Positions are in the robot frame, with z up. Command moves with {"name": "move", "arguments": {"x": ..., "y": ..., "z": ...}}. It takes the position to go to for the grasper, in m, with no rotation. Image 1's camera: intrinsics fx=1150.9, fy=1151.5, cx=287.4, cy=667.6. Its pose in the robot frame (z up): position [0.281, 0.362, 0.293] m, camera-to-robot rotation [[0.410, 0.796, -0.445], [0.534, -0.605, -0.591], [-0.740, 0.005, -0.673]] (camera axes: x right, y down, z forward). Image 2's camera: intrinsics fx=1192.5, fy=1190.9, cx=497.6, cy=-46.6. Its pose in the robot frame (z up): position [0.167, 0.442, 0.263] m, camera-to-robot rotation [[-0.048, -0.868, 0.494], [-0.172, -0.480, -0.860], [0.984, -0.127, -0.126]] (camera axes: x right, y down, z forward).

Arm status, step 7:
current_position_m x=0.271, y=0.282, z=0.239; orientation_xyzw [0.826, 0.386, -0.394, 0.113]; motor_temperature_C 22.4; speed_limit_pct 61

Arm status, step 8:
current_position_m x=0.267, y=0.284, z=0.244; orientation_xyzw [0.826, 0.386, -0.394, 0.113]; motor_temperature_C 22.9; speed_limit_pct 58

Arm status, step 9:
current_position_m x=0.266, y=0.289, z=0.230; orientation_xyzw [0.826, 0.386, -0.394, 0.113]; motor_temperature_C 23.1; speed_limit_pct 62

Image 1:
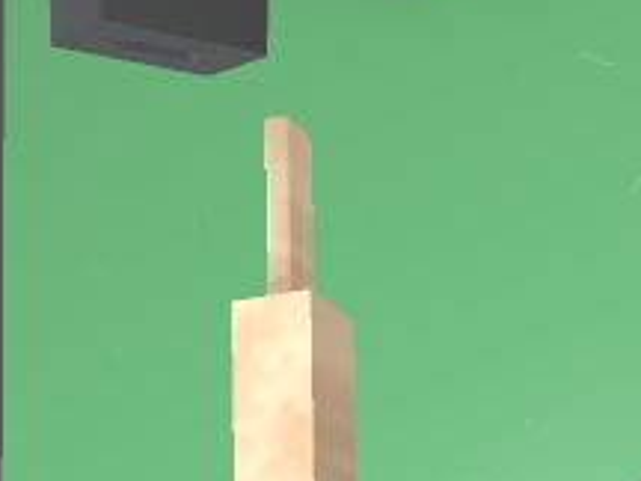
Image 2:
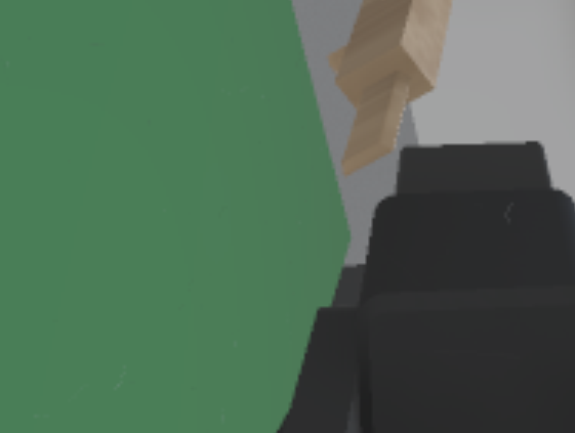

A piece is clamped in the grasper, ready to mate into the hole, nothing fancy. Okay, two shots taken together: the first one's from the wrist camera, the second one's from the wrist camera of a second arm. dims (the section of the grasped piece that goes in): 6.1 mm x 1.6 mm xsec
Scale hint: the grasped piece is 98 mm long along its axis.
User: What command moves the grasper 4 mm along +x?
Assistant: {"name": "move", "arguments": {"x": 0.270, "y": 0.289, "z": 0.230}}
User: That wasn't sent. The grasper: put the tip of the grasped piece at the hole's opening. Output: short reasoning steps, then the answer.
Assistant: Now at x=0.266, y=0.289, z=0.230
Move by x=-0.004, y=0.000, z=0.011
x: 0.266 - 0.004 = 0.262
y: 0.289 + 0.000 = 0.289
z: 0.230 + 0.011 = 0.241
So: {"name": "move", "arguments": {"x": 0.262, "y": 0.289, "z": 0.241}}
